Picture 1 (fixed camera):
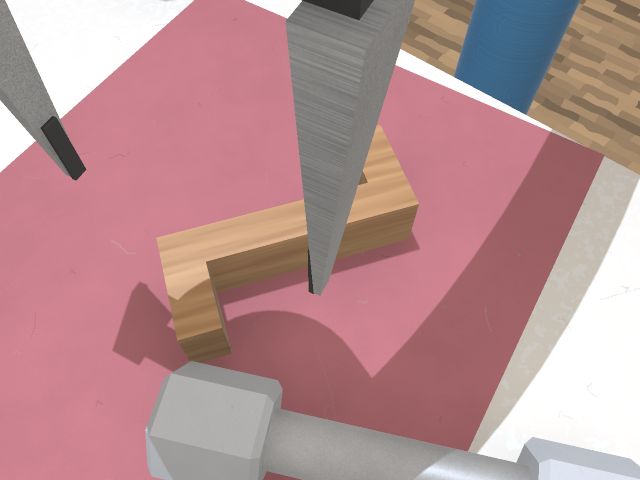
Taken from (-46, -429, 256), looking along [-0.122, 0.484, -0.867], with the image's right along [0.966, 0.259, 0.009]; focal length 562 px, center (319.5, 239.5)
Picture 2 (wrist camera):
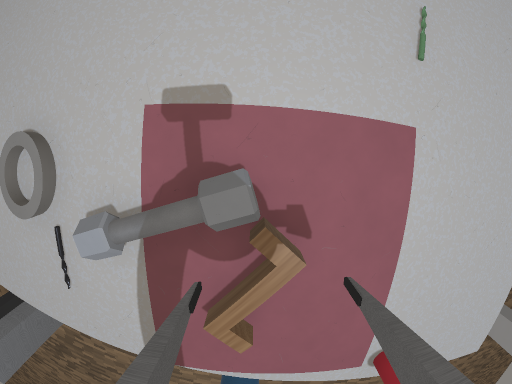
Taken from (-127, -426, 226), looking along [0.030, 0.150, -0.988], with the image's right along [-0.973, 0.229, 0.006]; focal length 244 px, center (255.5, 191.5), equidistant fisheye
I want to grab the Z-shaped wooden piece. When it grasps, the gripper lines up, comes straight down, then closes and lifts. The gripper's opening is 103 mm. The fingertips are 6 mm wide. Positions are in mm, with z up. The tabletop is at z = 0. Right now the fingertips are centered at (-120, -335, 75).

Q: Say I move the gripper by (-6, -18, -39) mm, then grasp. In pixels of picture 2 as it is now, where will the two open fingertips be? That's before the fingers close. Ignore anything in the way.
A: (211, 242) and (332, 239)

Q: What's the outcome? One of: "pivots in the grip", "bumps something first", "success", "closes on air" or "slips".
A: closes on air
